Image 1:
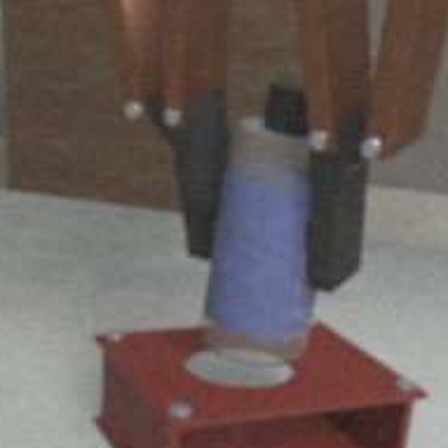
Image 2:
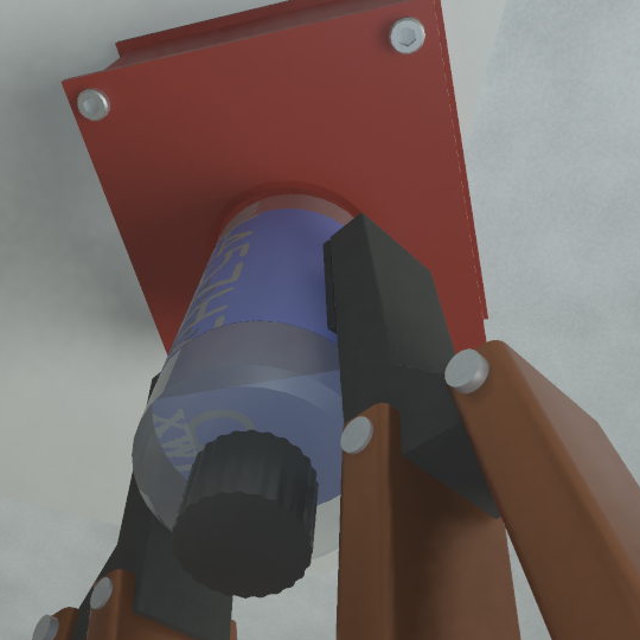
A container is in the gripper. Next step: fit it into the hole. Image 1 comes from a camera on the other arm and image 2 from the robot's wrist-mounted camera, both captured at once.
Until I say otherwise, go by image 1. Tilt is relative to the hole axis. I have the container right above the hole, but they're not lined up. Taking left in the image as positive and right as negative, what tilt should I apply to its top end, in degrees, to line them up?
5°
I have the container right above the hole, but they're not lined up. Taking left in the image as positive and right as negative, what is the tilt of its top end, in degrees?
-5°
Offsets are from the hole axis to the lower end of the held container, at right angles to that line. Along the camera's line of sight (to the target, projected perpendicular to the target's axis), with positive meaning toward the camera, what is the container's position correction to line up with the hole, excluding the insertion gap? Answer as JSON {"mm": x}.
{"mm": -1}
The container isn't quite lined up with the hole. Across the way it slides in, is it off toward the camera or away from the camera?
toward
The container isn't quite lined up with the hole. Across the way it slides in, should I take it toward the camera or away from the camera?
away
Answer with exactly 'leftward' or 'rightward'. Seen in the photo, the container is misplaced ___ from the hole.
rightward
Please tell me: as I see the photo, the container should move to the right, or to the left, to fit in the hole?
To the left
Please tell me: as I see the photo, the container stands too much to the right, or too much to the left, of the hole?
Too much to the right
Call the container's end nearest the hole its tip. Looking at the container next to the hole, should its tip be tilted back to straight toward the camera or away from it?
Its tip should be tilted back toward the camera.
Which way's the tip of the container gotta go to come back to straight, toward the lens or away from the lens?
Toward
